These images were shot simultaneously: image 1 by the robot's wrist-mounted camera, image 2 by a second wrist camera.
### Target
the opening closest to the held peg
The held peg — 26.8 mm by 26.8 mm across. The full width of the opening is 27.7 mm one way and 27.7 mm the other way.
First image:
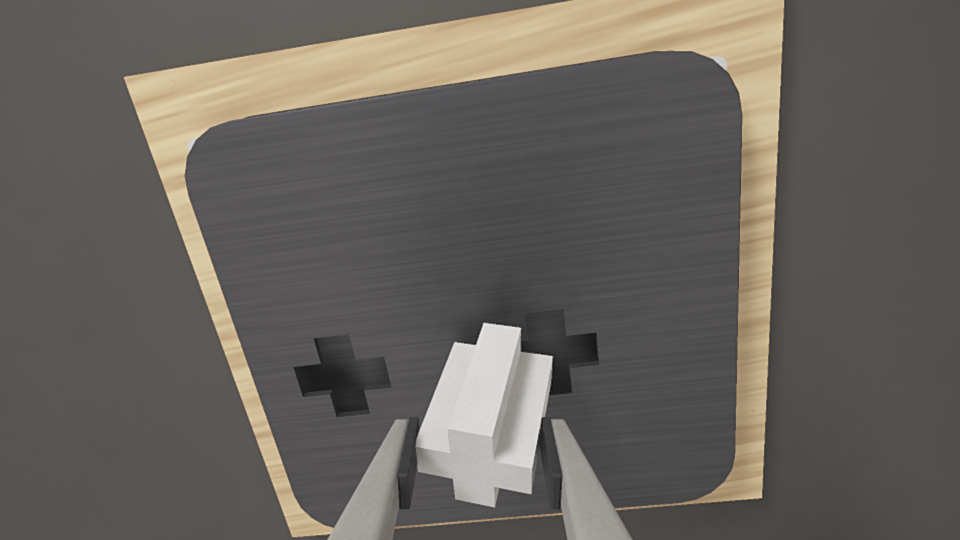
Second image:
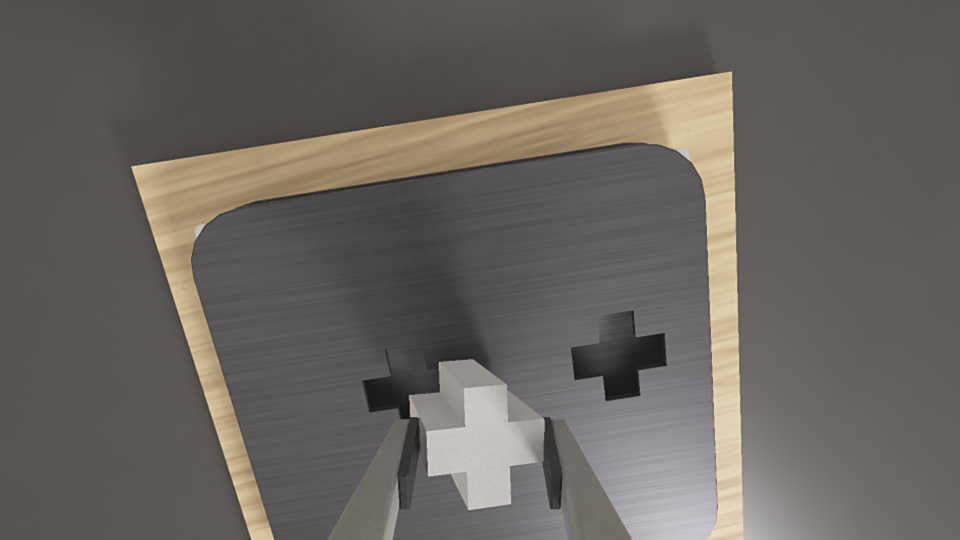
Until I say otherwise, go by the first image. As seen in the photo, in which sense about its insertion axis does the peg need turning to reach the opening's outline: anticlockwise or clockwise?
anticlockwise
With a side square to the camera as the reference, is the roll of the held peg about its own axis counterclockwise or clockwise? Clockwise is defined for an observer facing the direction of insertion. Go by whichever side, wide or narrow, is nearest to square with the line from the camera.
Counterclockwise
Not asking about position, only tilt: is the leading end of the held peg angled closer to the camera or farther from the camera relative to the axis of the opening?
Closer
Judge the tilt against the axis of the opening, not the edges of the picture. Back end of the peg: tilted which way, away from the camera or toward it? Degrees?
Away from the camera, 14°
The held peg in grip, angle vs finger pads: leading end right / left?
Right
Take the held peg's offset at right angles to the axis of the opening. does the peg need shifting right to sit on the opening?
yes
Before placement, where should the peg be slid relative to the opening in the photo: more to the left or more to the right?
It should be slid more to the right.
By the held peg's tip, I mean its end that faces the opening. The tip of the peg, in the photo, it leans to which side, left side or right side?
right
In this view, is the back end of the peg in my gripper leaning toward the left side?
Yes
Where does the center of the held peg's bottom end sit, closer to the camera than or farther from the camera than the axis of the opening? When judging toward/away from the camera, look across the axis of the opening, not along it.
Closer
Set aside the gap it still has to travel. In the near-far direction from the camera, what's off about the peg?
It's too near the camera.
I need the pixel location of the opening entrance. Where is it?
(549, 354)
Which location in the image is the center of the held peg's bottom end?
(502, 362)
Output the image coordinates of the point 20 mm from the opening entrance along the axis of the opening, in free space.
(555, 394)
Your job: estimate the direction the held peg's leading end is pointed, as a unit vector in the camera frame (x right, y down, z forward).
[0.23, -0.58, 0.78]
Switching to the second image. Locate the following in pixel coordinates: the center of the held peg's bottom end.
(457, 408)
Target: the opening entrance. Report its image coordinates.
(412, 389)
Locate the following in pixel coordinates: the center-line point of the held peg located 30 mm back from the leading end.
(483, 441)
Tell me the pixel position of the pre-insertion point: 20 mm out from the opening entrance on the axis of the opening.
(406, 426)
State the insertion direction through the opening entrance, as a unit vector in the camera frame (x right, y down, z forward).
[-0.04, -0.27, 0.96]
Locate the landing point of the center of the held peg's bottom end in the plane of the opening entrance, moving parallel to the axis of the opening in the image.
(457, 394)
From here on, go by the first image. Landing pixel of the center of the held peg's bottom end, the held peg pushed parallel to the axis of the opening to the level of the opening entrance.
(502, 347)
